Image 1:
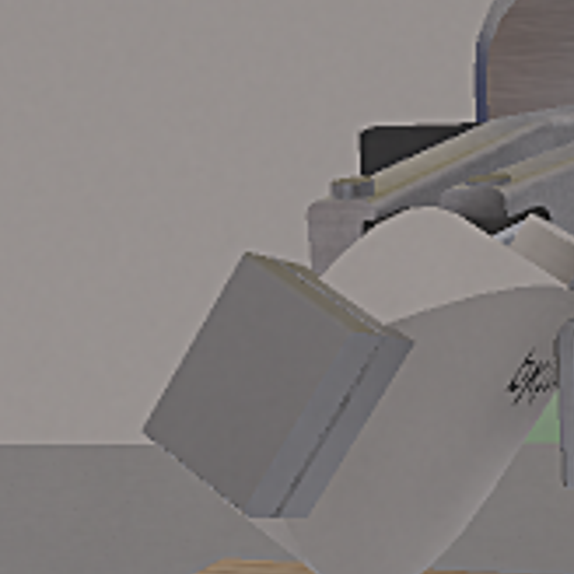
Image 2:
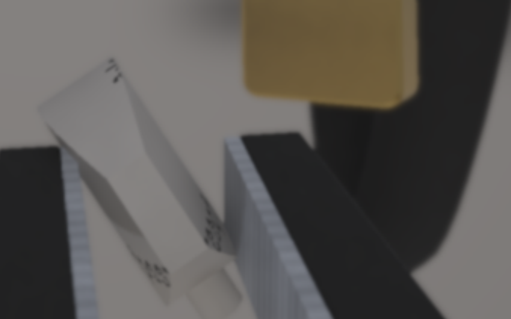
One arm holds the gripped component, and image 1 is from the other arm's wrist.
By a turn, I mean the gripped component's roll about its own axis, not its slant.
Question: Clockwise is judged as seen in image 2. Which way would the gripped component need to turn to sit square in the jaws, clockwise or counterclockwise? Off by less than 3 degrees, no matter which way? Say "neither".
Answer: Clockwise

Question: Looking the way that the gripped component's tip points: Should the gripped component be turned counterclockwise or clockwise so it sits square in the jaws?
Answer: Clockwise

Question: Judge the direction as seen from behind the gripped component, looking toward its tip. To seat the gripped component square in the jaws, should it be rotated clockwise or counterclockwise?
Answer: Clockwise
